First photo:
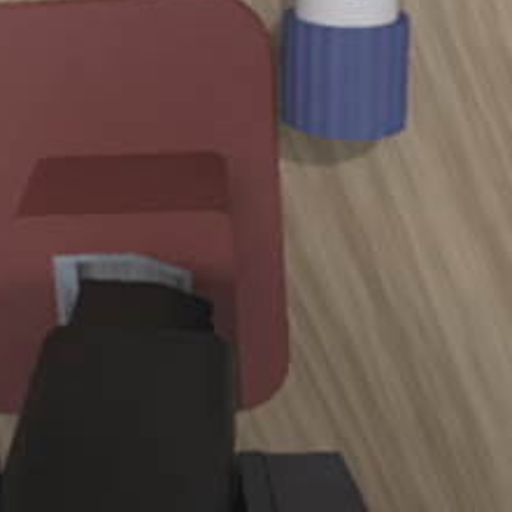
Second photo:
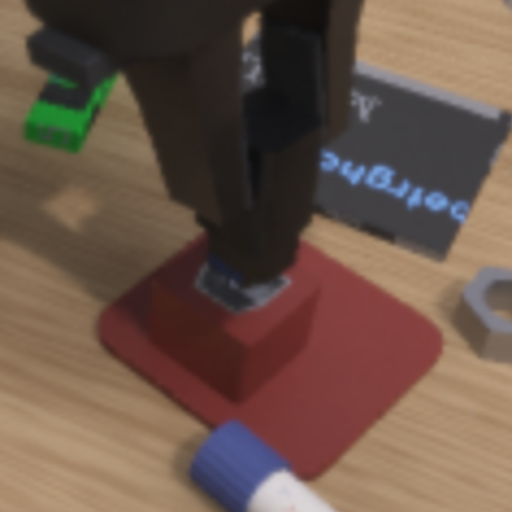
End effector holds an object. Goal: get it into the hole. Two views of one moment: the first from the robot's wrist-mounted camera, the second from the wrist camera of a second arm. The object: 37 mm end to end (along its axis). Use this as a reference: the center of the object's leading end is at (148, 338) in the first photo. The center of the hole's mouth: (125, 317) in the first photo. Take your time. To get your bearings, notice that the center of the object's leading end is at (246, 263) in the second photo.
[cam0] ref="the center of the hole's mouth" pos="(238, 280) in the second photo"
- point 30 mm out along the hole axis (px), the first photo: (104, 486)
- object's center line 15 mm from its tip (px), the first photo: (135, 431)
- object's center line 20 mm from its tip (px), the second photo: (256, 187)
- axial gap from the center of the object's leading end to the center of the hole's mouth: 10 mm
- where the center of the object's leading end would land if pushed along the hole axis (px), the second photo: (240, 296)
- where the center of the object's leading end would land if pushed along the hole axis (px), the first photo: (152, 292)

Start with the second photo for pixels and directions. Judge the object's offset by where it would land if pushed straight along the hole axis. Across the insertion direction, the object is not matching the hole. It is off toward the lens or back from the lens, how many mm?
Toward the lens, 4 mm.

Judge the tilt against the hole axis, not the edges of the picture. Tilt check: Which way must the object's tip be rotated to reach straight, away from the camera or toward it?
The tip must be rotated 4° away from the camera.

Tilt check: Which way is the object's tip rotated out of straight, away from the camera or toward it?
The tip is rotated 4° toward the camera.

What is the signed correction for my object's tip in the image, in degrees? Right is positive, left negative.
-2°

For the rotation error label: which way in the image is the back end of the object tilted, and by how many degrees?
Left, 2°

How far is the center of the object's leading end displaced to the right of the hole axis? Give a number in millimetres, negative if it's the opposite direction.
1

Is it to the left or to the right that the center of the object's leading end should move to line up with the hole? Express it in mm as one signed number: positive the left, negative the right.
1

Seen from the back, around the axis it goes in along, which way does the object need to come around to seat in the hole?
Counterclockwise
